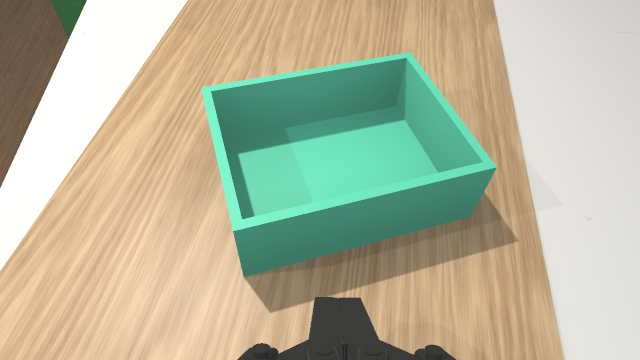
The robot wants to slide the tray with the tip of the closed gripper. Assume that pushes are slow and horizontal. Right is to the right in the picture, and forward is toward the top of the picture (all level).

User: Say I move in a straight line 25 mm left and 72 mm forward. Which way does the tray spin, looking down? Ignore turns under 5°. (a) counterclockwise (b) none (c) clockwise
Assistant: c
